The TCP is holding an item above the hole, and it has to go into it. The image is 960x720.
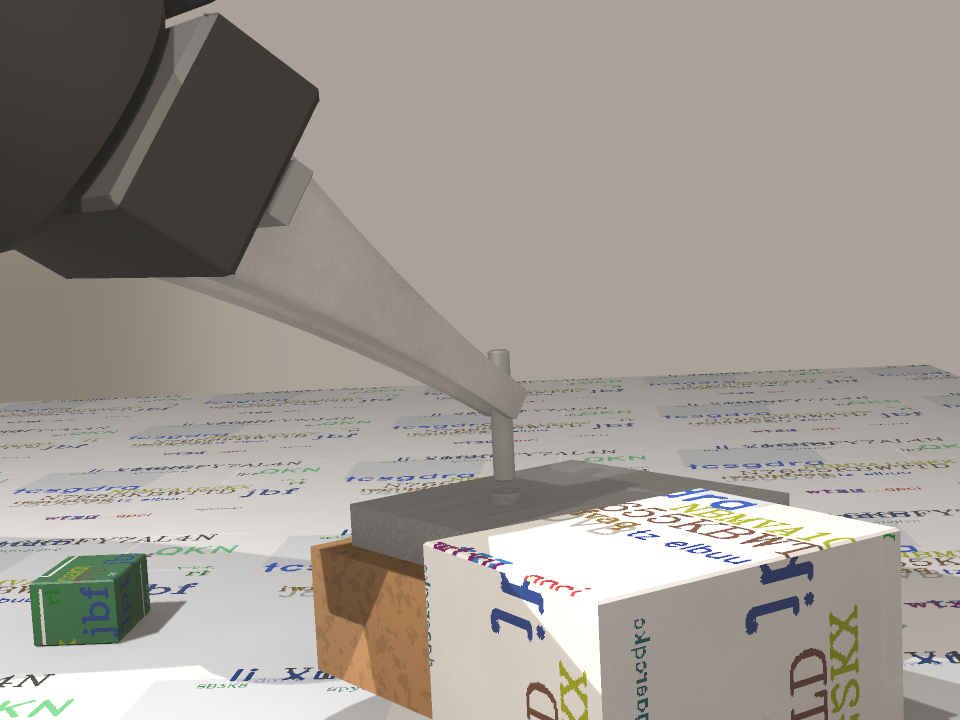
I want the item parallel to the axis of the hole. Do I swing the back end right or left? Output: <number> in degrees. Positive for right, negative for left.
0
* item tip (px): (504, 480)
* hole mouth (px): (505, 491)
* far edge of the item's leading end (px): (504, 478)
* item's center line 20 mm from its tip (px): (501, 414)
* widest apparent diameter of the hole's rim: 23 px
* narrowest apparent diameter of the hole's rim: 5 px
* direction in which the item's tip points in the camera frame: [0.05, 0.99, 0.10]
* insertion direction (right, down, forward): [0.05, 0.99, 0.10]
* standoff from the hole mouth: 0.33 cm
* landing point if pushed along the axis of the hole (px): (505, 491)
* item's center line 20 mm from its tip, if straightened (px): (501, 414)
